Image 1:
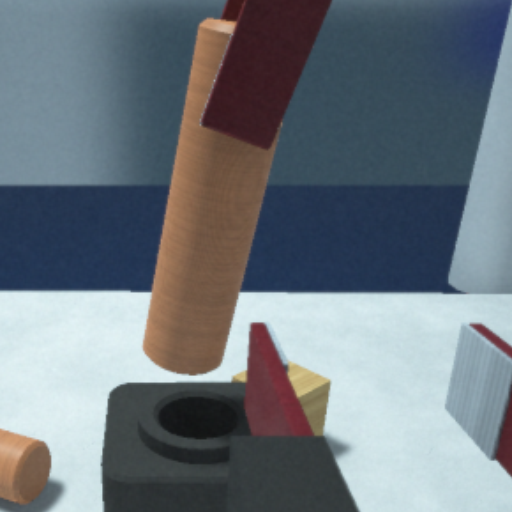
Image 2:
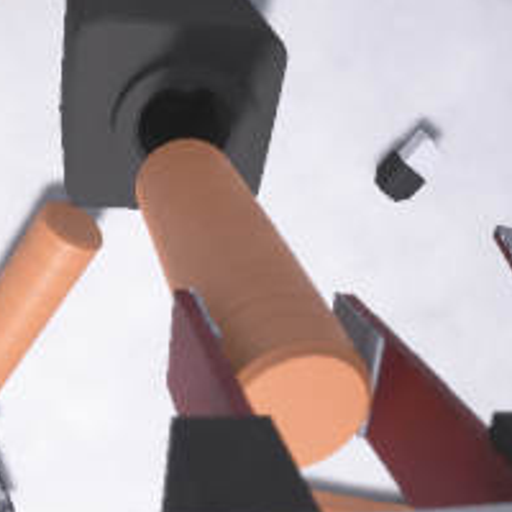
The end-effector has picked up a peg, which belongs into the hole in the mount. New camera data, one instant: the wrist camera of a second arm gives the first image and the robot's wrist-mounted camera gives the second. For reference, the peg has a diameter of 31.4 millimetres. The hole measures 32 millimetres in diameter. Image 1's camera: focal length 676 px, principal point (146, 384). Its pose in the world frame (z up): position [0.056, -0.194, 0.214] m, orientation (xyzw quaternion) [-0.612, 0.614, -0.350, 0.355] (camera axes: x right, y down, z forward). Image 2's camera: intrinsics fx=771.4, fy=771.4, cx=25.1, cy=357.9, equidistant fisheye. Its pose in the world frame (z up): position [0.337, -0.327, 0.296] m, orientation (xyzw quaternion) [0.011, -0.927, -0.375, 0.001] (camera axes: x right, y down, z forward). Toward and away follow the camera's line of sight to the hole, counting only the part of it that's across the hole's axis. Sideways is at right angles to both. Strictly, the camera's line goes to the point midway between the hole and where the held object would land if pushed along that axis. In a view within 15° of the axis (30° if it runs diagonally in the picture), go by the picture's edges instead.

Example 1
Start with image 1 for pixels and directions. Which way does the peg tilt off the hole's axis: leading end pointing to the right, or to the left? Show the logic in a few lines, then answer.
Leading end at (181, 356)
50 mm back along its center line: (208, 231)
If it were straight, that would be at (184, 229)
The difference has a component of 23.9 px to the right
At about 2.88 px/mm, that's 23.9 / 2.88 = 8.3 mm
Its back end leans asin(8.3 / 50) = 10° that way, so its leading end points to the left
Final answer: left
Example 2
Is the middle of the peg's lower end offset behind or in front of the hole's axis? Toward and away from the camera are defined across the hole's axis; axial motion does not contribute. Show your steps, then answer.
Image 1: leading end at (181, 356), hole at (198, 413)
Image 2: leading end at (184, 184), hole at (186, 130)
Let g be the gap along the axis, d the offset away from image 1's camera, and s the offset to the right in image 1
s ≈ -7.1 mm
In image 1 it looks 21.5 mm out along the axis: 0.84 g + 0.54 d + 0.01 s = 21.5
In image 2 it looks -6.2 mm across the axis (right is positive): -0.87 d + 0.49 s = -6.2
Solving: g = 23.7 mm, d = 3.1 mm
Final answer: behind
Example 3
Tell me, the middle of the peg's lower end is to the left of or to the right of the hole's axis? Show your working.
Leading end at (181, 356), hole at (198, 413)
Gap along the axis ≈ 23.6 mm
Pushed straight in, it lands at (180, 408)
Its miss has a component of 17.8 px to the left
Scale that way ≈ 2.5 px/mm
Offset = 17.8 / 2.5 = 7.1 mm
Final answer: left
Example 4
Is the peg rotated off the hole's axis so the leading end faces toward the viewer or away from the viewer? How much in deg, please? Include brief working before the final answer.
If it were straight, the peg would be seen about 62° from end-on
It's seen about 62° from end-on
Its back end leans 62 - 62 = 0°
Final answer: 0 degrees
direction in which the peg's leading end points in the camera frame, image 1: [-0.16, 0.84, 0.51]
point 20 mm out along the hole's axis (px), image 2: (196, 160)
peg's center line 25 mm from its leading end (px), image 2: (202, 217)
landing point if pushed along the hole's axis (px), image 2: (173, 148)
